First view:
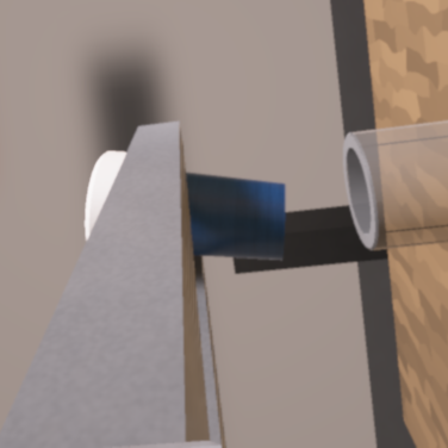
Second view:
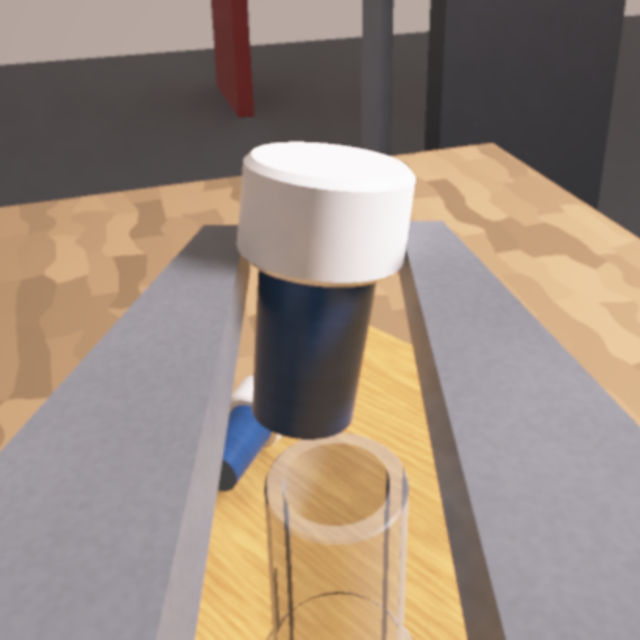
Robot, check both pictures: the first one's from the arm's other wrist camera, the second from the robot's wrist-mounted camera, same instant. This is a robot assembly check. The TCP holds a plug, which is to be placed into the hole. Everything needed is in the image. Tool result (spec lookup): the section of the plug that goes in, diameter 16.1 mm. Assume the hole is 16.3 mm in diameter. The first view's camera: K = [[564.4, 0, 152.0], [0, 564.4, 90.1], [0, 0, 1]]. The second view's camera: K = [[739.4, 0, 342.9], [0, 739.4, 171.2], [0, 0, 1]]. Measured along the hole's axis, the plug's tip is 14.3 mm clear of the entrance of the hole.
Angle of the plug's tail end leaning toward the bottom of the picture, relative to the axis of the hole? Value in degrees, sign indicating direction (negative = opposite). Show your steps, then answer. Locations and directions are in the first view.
Tip at [283, 221]
30 mm back along its center line: [132, 208]
If it were straight, that would be at [131, 237]
The difference has a component of 29.3 px toward the top of the picture
At about 5.09 px/mm, that's 29.3 / 5.09 = 5.8 mm
Its tail end leans asin(5.8 / 30) = 11° that way, so its tip points toward the bottom of the picture
Answer: -11
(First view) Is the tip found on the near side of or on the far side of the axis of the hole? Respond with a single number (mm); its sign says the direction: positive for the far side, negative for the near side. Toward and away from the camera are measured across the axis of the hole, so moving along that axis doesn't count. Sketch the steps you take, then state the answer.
The first view: tip at [283, 221], hole at [357, 190]
The second view: tip at [302, 410], hole at [336, 481]
Let g be the gap along the axis, d the offset away from the first view's camera, and s the offset downward in the first view
s ≈ 4.1 mm
In the first view it looks 14.5 mm out along the axis: 0.98 g + 0.21 d = 14.5
In the second view it looks -4.7 mm across the axis (right is positive): -0.64 d - 0.76 s = -4.7
Solving: g = 14.3 mm, d = 2.5 mm
Answer: +2.5
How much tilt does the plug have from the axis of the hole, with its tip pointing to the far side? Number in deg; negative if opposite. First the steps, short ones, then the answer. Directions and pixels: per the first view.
If it were straight, the plug would be seen about 85° from end-on
It's seen about 88° from end-on
Its tail end leans 88 - 85 = 3° to the far side, so its tip points to the near side
Answer: -3
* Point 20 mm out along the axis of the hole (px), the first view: [251, 202]
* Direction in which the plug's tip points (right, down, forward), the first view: [0.98, 0.04, -0.19]
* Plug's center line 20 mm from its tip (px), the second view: [317, 278]
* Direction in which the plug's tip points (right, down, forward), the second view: [-0.11, 0.97, 0.23]
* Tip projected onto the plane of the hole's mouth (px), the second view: [305, 486]
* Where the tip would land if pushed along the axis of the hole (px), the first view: [359, 212]
